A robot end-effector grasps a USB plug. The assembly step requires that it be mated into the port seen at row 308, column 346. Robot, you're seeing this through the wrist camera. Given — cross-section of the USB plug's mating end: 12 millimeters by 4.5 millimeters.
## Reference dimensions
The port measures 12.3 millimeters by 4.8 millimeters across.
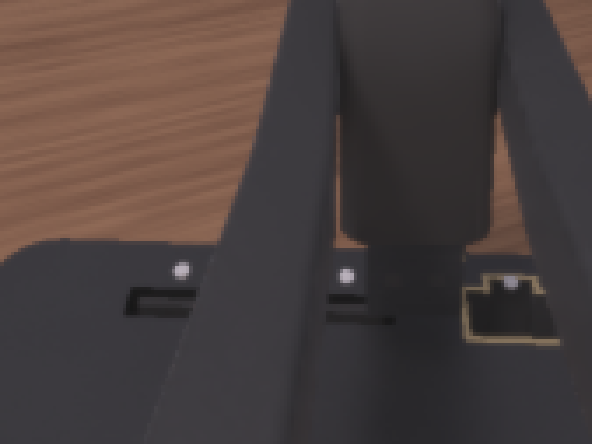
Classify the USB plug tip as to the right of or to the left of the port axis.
right
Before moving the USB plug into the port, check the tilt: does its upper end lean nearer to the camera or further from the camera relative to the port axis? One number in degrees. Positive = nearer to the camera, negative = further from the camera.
0
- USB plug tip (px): (413, 303)
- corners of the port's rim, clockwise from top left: (298, 292), (394, 295), (395, 325), (296, 322)
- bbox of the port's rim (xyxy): [296, 292, 395, 325]
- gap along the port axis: 2 mm
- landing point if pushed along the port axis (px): (412, 318)
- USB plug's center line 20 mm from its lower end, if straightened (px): (422, 168)
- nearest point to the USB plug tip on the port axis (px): (346, 294)
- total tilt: 2 deg
